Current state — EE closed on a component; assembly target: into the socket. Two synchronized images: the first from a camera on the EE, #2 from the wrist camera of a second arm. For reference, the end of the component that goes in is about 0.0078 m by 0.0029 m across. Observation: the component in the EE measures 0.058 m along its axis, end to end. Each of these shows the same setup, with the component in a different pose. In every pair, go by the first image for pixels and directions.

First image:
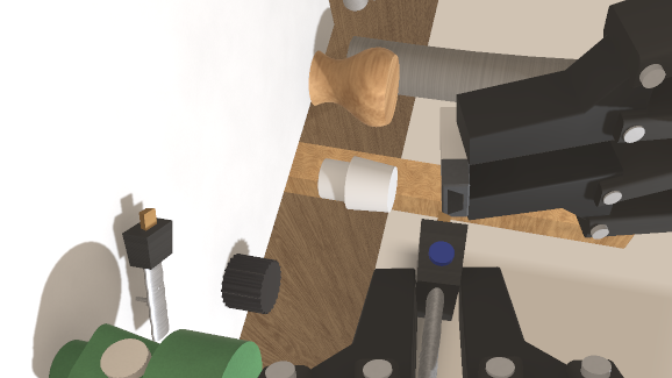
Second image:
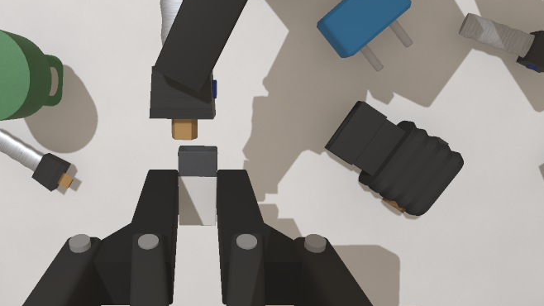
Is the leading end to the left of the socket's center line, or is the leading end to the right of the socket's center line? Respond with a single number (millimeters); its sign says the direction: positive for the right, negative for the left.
-2.8
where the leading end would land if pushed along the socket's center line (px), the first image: (443, 214)

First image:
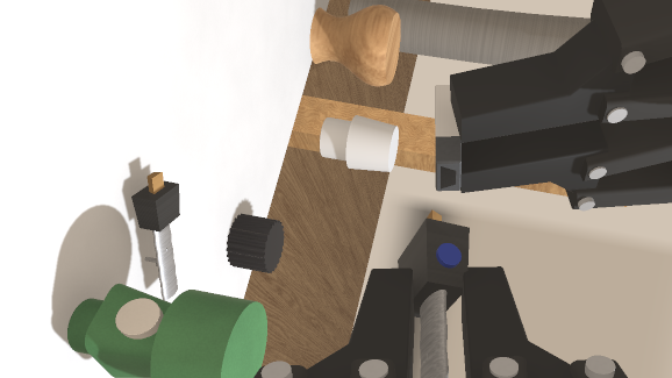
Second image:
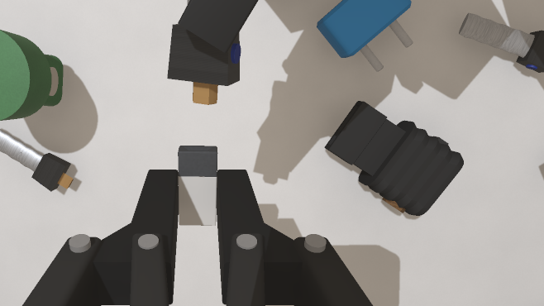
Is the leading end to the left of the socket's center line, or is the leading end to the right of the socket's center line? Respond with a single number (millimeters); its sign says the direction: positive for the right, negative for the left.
-3.9
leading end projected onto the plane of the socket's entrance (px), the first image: (431, 174)

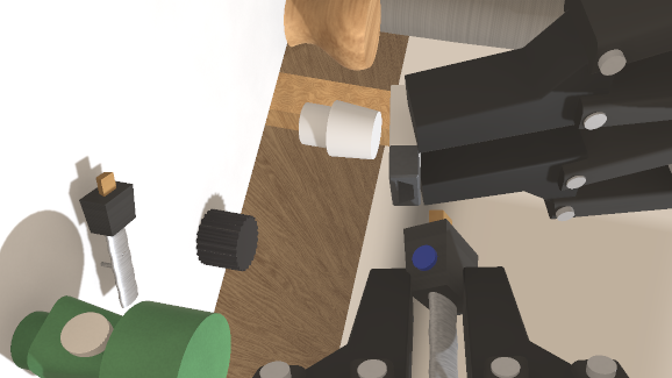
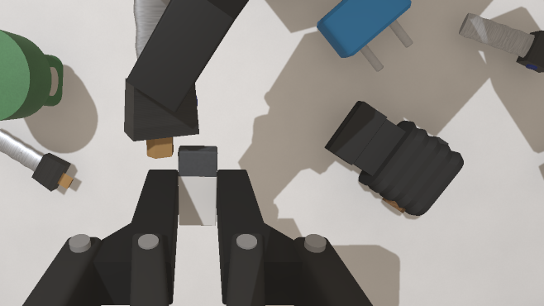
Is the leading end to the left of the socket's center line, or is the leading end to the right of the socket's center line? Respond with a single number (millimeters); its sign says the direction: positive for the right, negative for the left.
+8.0
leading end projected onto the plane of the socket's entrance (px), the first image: (442, 215)
